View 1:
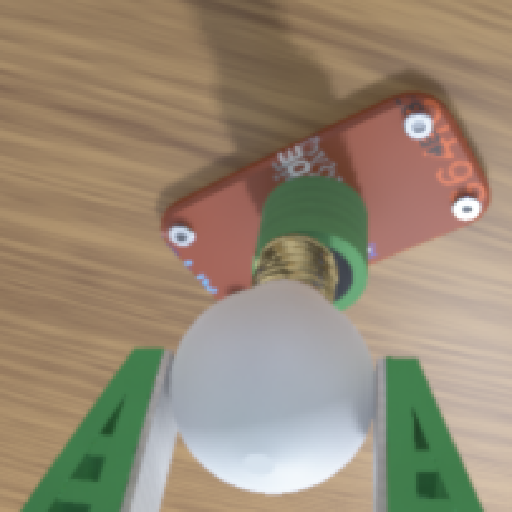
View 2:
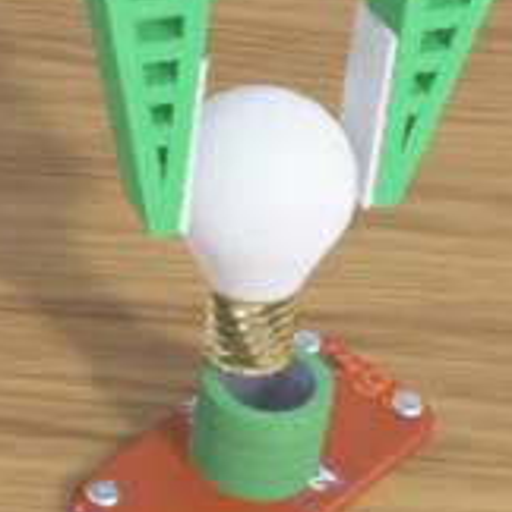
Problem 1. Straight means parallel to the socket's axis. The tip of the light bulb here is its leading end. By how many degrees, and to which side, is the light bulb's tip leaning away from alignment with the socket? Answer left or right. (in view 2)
6 degrees, right
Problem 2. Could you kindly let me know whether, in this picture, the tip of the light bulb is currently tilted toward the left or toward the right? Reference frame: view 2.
The tip is tilted toward the right.
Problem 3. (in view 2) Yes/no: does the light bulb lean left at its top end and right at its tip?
yes
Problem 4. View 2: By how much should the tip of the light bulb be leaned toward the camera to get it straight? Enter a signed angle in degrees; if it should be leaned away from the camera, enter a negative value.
-7°
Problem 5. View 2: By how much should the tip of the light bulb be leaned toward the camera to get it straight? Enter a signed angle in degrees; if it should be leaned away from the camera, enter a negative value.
-7°
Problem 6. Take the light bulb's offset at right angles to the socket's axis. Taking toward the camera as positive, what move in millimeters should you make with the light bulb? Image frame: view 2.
2.4 mm
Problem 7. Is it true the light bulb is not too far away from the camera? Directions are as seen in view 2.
No
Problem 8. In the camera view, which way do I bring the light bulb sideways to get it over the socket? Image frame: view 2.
To the right
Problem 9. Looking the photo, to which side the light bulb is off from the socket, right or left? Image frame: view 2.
Left
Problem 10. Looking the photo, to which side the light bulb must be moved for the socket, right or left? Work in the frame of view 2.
Right
